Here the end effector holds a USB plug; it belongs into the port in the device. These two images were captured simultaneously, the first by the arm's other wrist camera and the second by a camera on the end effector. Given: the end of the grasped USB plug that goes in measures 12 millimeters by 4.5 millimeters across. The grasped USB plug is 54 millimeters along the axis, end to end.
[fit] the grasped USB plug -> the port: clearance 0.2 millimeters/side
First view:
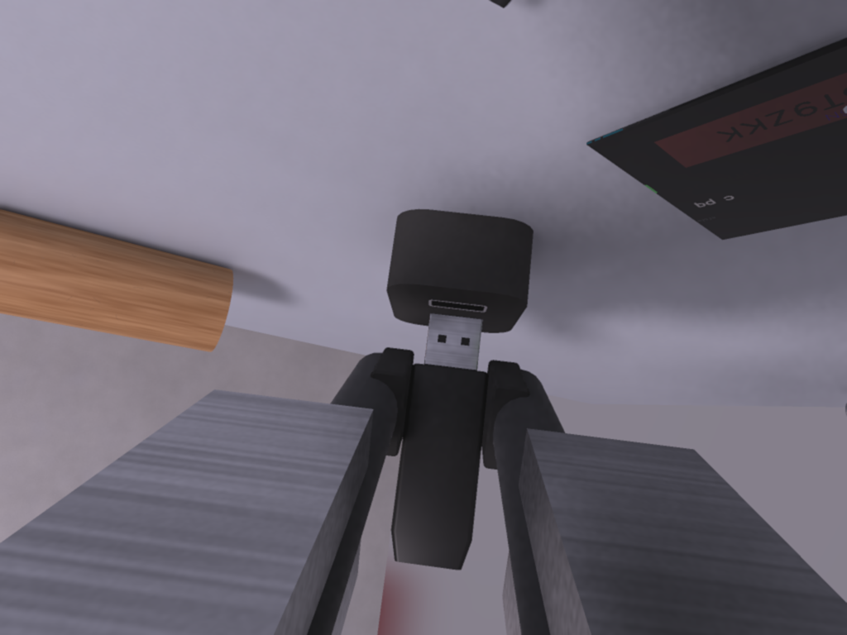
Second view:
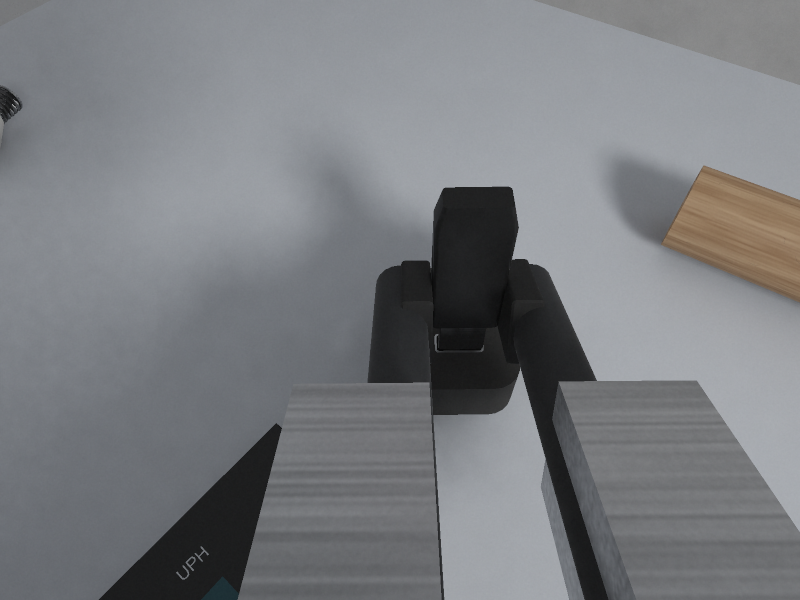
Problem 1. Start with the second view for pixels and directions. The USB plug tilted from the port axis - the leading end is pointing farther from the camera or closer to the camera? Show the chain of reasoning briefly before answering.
If it were straight, the USB plug would be seen about 30° from end-on
It's seen about 33° from end-on
Its rear end leans 33 - 30 = 3° farther from the camera, so its leading end points closer to the camera
Answer: Closer

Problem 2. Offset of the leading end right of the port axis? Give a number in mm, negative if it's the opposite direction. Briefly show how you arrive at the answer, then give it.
Leading end at (460, 342), port at (458, 342)
Gap along the axis ≈ 3.2 mm
Pushed straight in, it lands at (459, 347)
Its miss has a component of 1.2 px right
Scale that way ≈ 3.58 px/mm
Offset = 1.2 / 3.58 = 0.3 mm
Answer: 0.3

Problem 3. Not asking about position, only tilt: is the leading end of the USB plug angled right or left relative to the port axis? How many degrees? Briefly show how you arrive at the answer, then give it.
Leading end at (460, 342)
50 mm back along its center line: (476, 210)
If it were straight, that would be at (477, 217)
The difference has a component of 1.5 px left
At about 4.96 px/mm, that's 1.5 / 4.96 = 0.3 mm
Its rear end leans asin(0.3 / 50) = 0° that way
Answer: 0°

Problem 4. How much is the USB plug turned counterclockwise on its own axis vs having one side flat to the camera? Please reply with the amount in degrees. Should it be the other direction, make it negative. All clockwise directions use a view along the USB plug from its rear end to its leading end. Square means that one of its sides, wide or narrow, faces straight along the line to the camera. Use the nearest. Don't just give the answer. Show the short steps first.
Across its leading end, its midline runs from (438, 342) to (482, 341)
Square to the camera, that would run from (438, 339) to (482, 345)
So it's rolled about 10° counterclockwise
Answer: 10

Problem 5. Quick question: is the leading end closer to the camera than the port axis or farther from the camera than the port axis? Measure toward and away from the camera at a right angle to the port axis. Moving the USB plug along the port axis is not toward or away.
Closer

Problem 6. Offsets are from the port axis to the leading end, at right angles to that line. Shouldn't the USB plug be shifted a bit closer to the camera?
No
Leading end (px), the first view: (456, 317)
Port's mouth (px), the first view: (457, 305)
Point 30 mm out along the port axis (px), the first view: (443, 435)
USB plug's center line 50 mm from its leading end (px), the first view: (430, 545)
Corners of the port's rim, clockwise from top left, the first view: (431, 300), (485, 306), (483, 311), (431, 305)
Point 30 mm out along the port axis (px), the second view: (467, 279)
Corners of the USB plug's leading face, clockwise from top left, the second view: (438, 335), (481, 335), (482, 348), (438, 349)
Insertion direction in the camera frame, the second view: [0.02, 0.56, 0.83]
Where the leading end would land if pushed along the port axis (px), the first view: (457, 304)
